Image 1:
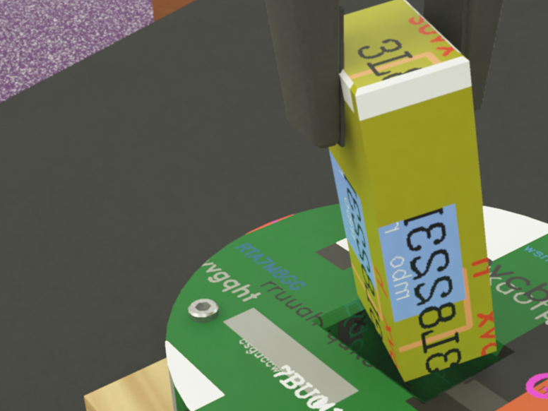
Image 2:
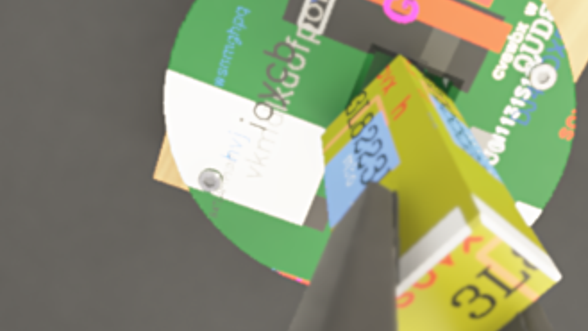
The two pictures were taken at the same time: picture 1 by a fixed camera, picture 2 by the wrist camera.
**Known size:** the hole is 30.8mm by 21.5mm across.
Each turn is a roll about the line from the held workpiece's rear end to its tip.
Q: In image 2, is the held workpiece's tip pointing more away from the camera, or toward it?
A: away

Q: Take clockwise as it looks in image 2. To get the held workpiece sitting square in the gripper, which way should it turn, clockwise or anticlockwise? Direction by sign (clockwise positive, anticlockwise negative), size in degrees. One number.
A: -9

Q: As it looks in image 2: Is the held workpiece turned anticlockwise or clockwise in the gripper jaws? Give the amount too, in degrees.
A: clockwise, 9°

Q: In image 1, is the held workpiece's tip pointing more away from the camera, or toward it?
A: away
